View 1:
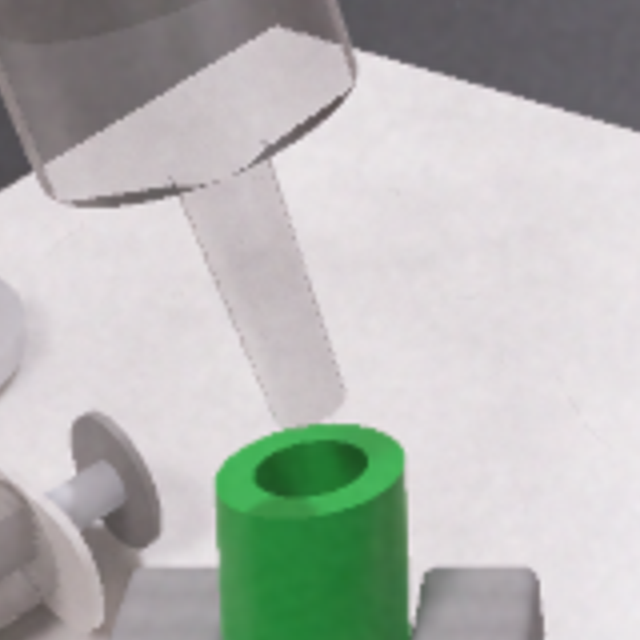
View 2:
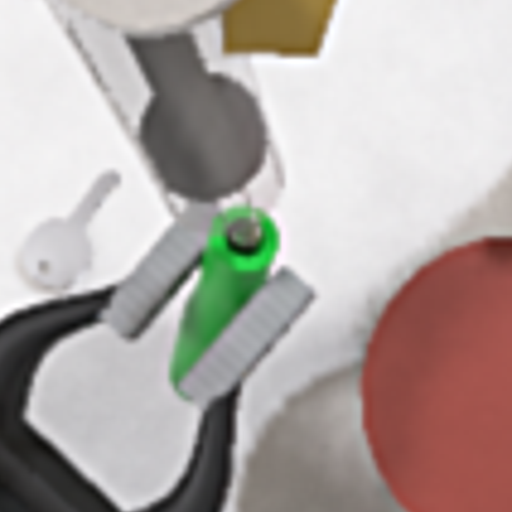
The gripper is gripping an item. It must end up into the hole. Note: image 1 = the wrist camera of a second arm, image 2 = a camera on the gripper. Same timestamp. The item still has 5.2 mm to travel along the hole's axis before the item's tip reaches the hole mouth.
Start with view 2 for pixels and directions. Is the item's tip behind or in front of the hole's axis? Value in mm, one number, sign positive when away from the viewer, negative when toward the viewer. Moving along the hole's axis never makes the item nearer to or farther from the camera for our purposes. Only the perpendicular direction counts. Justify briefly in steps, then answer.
View 2: leading end at (246, 232), hole at (245, 237)
View 1: leading end at (310, 405), hole at (311, 468)
Let g be the gap along the axis, d the offset away from view 2's camera, and s the offset to the right in view 2
s ≈ -0.1 mm
In view 2 it looks 0.8 mm out along the axis: 0.41 g + 0.91 d = 0.8
In view 1 it looks 3.9 mm out along the axis: 0.89 g + 0.46 d + 0.07 s = 3.9
Solving: g = 5.1 mm, d = -1.4 mm
Final answer: -1.4
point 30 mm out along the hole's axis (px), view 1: (294, 33)
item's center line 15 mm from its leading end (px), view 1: (237, 212)
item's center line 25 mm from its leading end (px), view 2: (217, 167)
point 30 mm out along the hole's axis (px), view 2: (270, 159)
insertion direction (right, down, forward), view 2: [0.01, 0.26, 0.97]
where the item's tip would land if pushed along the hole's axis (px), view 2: (242, 244)
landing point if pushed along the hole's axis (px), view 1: (313, 478)
